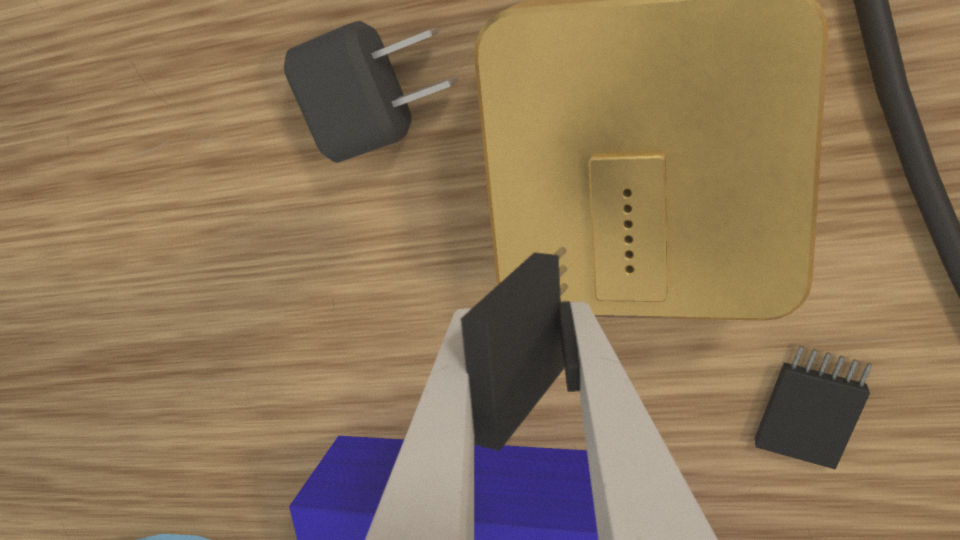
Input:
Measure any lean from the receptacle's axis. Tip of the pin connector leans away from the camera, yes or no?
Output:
No

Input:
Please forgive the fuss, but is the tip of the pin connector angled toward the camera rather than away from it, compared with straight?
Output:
Yes

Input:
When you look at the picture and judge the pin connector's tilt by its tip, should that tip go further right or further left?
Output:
The tip should go further left.

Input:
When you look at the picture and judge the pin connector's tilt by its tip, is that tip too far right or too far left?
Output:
The tip is too far right.

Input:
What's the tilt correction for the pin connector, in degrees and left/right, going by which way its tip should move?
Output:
13° left

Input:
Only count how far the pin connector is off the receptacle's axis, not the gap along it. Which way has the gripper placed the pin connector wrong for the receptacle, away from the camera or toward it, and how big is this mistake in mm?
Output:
Away from the camera, 2 mm.

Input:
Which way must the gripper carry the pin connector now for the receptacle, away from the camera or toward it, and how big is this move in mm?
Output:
Toward the camera, 2 mm.

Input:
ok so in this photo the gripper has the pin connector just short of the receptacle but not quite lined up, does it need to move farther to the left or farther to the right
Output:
farther to the right
